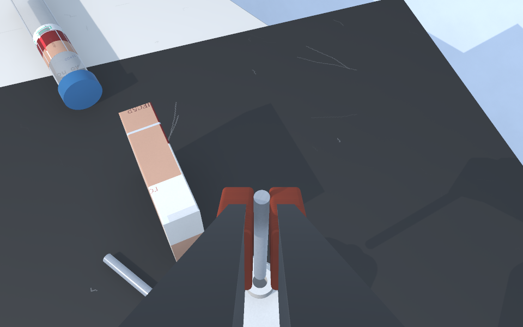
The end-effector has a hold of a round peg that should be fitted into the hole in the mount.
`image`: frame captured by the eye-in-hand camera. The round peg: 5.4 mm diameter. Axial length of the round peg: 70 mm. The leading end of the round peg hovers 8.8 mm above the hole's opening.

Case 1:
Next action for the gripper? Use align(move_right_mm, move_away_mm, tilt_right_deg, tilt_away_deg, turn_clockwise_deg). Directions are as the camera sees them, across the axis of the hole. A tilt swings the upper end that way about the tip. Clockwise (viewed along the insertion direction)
align(-0.1, 0.0, -1, 0, 0)
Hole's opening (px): x=259, y=280
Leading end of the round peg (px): x=260, y=273
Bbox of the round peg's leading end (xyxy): [254, 268, 266, 279]
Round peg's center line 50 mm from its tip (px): x=261, y=223
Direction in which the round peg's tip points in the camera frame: [-0.01, 0.54, 0.84]
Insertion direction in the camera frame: [0.00, 0.54, 0.84]
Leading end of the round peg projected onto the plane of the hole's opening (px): x=260, y=280
